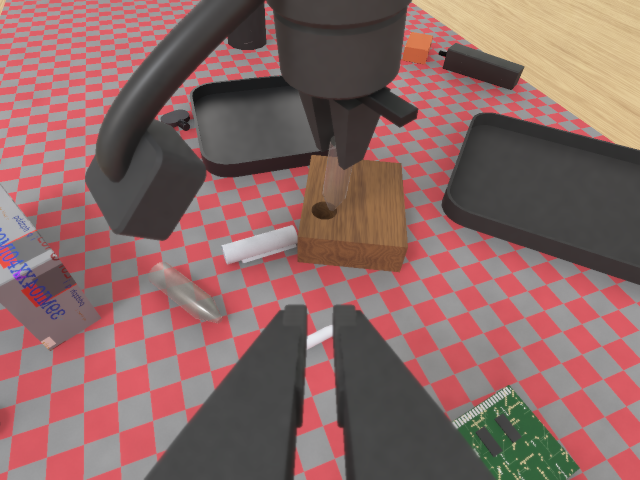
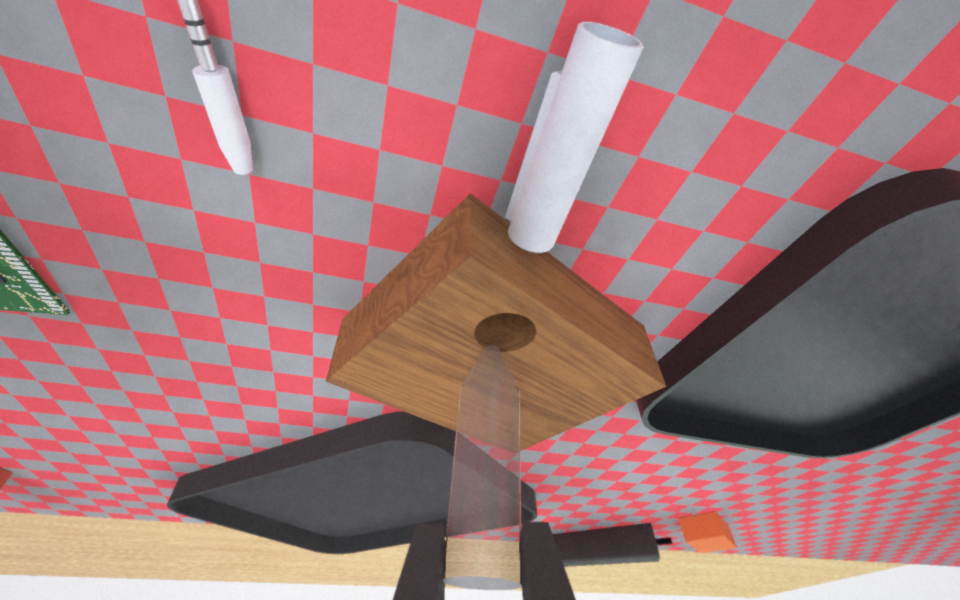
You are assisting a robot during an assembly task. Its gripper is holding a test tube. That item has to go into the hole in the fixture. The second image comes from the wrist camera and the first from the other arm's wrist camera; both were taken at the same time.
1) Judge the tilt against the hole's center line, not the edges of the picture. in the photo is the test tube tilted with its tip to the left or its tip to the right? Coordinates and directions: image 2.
right
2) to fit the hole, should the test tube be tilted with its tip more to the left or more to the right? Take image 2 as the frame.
left
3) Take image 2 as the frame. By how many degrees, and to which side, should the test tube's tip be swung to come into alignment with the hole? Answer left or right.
4 degrees, left
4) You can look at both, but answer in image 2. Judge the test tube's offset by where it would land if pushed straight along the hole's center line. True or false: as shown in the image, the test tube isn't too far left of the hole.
False
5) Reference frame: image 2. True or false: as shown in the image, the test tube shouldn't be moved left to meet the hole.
True
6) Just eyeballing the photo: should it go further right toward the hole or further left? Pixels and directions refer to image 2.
It should go further right.
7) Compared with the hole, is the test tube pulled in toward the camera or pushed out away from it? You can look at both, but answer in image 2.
Pushed out
